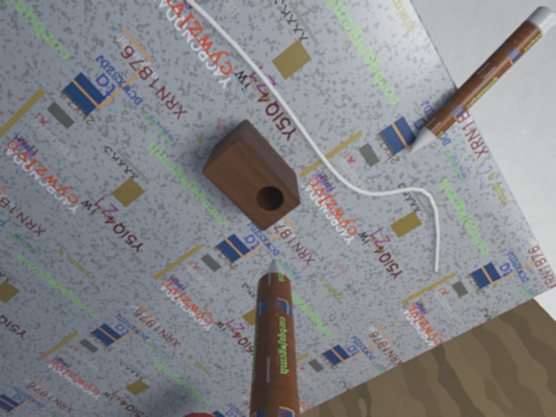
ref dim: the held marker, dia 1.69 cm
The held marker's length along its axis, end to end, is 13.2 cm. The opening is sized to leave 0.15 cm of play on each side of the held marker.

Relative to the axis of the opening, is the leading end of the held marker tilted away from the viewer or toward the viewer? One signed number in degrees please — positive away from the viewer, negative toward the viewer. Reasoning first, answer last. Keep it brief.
If it were straight, the held marker would be seen about 34° from end-on
It's seen about 34° from end-on
Its tail end leans 34 - 34 = 0°
Final answer: 0
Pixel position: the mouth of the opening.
(269, 199)
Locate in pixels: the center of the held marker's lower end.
(274, 259)
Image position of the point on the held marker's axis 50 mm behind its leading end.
(274, 326)
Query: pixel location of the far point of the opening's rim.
(269, 211)
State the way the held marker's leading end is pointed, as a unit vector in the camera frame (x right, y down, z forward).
[-0.01, -0.44, 0.90]
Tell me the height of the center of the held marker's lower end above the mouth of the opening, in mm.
76.6 mm
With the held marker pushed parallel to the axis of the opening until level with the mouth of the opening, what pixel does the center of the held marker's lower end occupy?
(273, 200)
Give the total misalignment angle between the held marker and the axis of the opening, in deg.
0°
